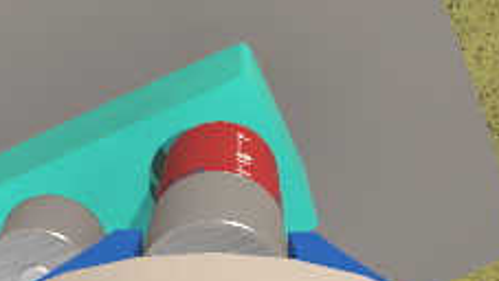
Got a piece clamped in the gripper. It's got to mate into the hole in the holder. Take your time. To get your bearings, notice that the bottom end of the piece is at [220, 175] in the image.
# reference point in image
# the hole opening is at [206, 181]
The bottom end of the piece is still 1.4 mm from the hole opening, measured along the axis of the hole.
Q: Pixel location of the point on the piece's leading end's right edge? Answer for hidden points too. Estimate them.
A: [277, 178]

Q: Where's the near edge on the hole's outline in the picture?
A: [209, 125]

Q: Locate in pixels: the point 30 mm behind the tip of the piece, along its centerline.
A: [216, 236]

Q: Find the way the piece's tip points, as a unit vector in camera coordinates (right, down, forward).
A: [0.04, -0.33, 0.94]

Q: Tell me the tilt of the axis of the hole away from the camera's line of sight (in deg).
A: 22.7°

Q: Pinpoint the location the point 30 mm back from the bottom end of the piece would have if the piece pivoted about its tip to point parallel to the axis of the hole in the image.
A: [218, 235]

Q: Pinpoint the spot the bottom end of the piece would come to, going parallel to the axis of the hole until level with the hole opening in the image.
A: [220, 172]

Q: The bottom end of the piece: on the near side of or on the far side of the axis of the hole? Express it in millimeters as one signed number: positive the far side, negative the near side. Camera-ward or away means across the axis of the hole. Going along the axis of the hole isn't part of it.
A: -2

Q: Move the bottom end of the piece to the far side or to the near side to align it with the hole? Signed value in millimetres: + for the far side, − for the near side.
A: +2

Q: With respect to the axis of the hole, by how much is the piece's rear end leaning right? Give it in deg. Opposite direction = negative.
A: -0.7

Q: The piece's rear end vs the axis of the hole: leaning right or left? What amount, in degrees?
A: left, 0.7°
